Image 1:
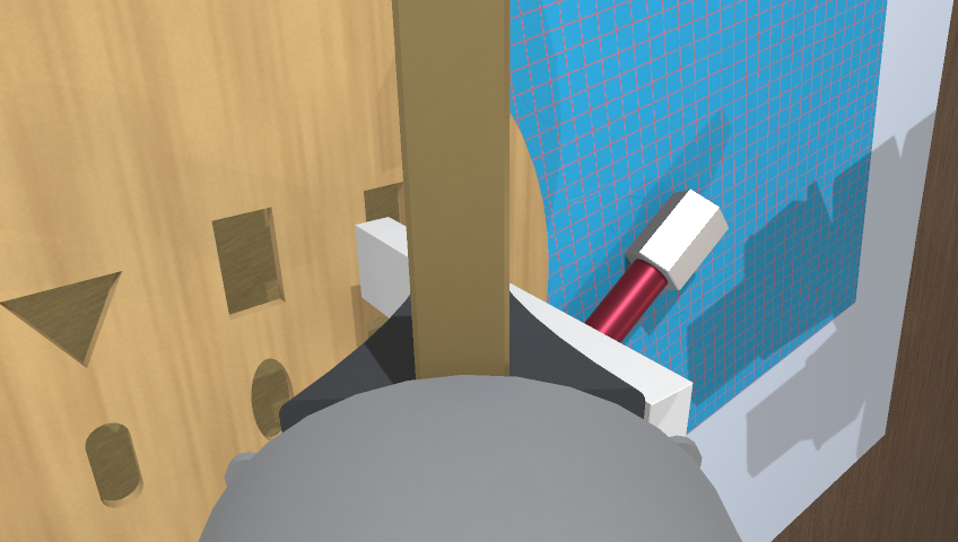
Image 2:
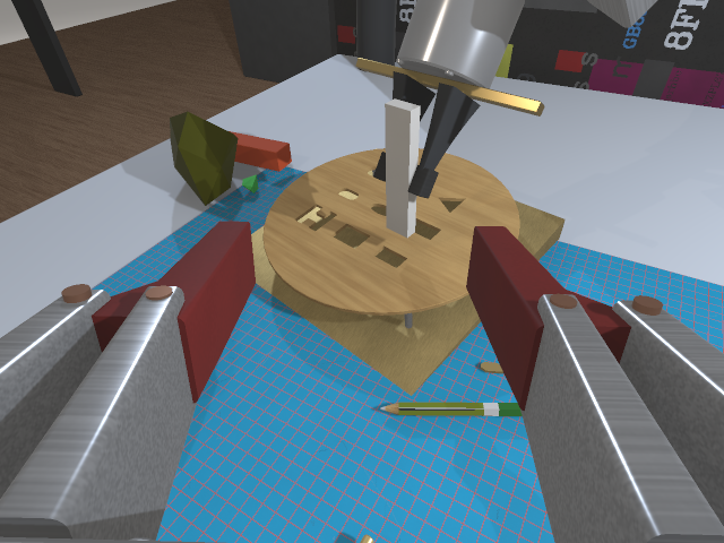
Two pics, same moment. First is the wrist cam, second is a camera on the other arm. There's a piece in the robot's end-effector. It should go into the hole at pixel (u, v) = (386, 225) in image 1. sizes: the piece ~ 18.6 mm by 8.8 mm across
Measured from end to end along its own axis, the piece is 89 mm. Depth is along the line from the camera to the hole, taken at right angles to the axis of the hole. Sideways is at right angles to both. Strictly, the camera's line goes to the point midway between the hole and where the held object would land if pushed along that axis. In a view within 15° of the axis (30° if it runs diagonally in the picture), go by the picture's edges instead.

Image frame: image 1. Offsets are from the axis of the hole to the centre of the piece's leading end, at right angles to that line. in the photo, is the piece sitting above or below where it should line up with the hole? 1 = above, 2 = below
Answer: 2
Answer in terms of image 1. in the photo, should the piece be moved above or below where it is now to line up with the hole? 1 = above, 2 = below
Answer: 1
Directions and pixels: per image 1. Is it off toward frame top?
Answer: No
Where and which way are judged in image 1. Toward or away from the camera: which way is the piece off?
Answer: Toward the camera
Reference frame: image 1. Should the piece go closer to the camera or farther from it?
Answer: Farther
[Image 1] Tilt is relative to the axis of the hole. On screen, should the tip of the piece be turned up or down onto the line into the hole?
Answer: down
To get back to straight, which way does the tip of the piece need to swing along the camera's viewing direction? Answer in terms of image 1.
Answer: Toward the camera
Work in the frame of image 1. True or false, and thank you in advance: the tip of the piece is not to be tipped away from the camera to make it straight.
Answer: True
